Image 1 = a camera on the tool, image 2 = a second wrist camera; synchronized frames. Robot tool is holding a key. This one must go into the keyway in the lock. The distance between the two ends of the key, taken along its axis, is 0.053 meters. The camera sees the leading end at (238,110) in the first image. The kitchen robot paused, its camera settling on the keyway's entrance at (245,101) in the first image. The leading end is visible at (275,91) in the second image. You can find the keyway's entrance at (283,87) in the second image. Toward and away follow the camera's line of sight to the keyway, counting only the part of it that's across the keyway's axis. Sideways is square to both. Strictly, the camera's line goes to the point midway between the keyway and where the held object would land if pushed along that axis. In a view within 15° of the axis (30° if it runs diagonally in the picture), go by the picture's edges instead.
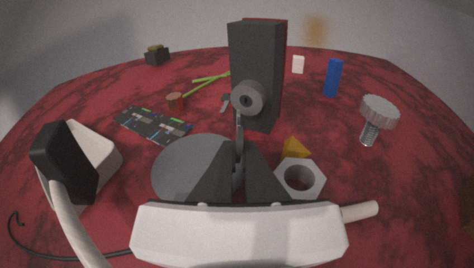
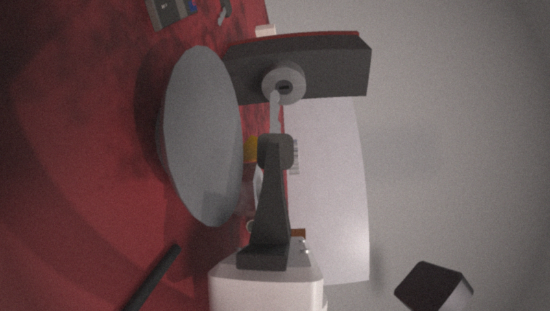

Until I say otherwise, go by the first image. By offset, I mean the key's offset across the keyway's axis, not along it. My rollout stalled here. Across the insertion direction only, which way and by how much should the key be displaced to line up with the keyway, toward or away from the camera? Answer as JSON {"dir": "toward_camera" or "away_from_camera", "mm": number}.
{"dir": "toward_camera", "mm": 6.5}
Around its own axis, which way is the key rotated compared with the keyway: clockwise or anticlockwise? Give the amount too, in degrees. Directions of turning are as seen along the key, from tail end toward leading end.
Unclear from this view: somewhere between 31.0° clockwise and 3.0° clockwise. A closer look or another angle would help.
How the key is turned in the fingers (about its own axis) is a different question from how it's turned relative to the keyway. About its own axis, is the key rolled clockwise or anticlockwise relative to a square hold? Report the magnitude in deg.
Hard to tell from this view: somewhere between 27.0° clockwise and 1.0° anticlockwise. A closer look or another angle would help.
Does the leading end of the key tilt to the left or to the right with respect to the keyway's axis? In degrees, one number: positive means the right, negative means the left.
-21.8
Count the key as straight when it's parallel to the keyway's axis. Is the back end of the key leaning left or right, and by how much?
Right, 21.8°
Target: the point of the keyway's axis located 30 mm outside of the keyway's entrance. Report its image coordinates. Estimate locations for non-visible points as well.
(230,119)
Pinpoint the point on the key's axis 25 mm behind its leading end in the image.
(238,129)
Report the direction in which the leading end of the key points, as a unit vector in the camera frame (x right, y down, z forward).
[0.00, -0.68, 0.73]
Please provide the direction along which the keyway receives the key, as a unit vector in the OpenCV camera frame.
[0.43, -0.61, 0.67]
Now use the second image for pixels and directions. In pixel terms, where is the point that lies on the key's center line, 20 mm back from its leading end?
(275,117)
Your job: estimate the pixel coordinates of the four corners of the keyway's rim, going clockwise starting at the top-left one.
(278,86), (288,85), (289,88), (279,89)
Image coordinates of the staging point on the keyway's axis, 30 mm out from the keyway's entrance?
(284,112)
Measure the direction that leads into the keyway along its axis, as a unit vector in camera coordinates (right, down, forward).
[0.03, -0.76, 0.65]
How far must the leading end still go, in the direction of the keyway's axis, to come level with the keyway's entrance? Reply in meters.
0.0094 m
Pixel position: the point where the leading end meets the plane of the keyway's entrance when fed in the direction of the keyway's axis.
(275,84)
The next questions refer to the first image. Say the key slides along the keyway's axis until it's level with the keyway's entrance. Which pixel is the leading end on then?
(242,105)
